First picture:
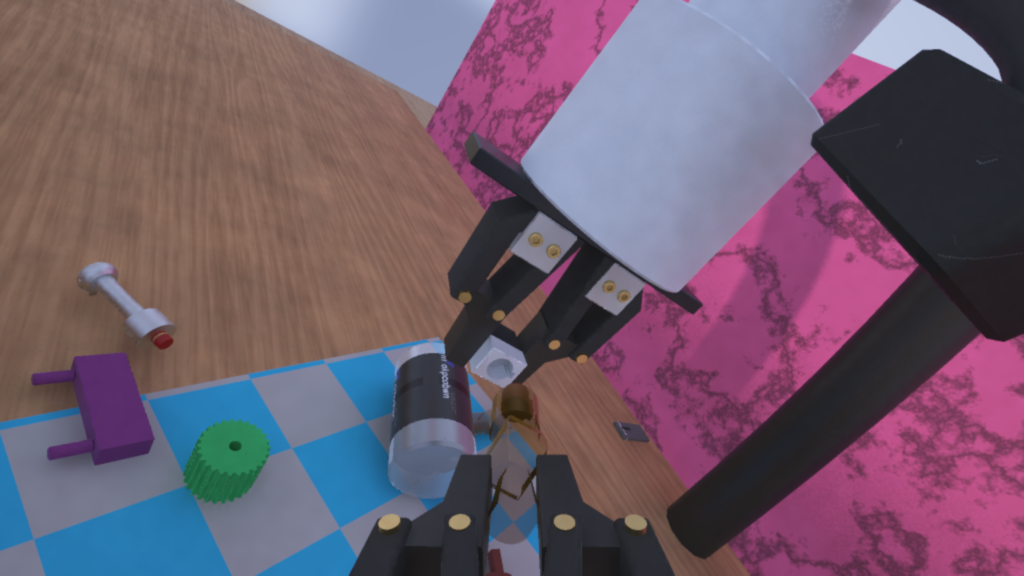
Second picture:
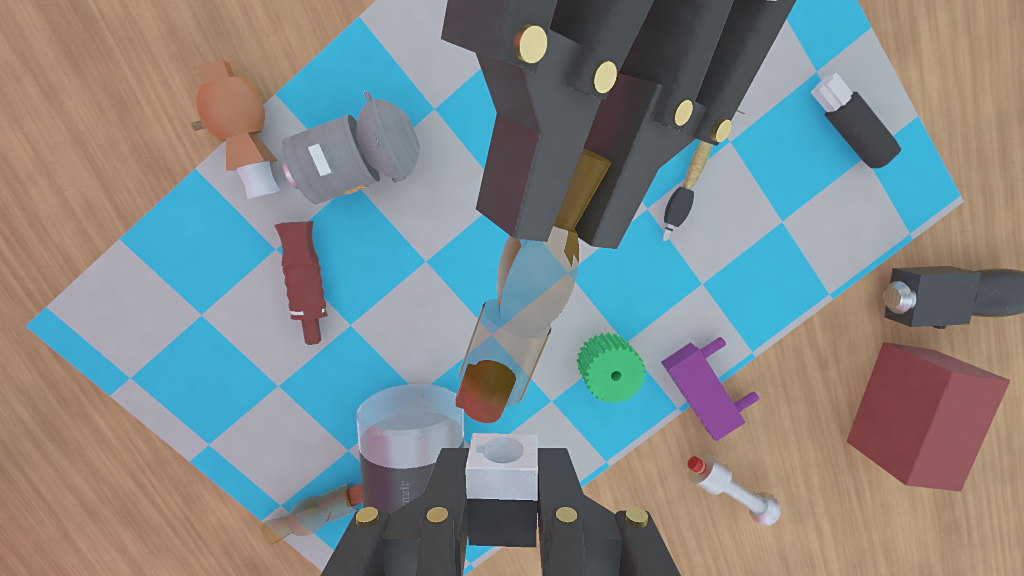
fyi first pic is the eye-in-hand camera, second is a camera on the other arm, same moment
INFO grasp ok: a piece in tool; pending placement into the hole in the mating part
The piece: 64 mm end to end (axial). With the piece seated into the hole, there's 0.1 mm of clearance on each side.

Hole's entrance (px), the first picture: (499, 369)
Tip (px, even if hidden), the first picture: (515, 394)
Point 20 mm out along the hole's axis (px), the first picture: (510, 405)
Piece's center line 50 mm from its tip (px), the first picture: (513, 481)
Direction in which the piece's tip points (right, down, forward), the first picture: [0.02, -0.26, 0.97]
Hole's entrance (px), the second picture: (503, 449)
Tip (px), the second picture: (481, 409)
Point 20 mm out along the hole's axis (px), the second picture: (502, 378)
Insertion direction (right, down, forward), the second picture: [0.00, 0.95, 0.32]
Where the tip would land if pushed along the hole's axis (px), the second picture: (482, 448)
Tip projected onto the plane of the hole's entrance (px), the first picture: (509, 375)
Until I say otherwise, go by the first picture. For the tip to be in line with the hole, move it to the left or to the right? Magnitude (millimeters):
Left, 2.9 mm
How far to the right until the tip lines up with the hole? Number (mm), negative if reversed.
-2.9
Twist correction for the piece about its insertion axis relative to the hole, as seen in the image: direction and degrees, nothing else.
clockwise 8°
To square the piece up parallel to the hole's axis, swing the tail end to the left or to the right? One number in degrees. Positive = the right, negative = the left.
9
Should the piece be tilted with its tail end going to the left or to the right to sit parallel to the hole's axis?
Right
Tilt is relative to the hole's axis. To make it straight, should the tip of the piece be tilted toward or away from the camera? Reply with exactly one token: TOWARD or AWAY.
TOWARD
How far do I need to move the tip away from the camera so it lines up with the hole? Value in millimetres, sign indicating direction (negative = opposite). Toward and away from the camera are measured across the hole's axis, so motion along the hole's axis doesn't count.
-4.4
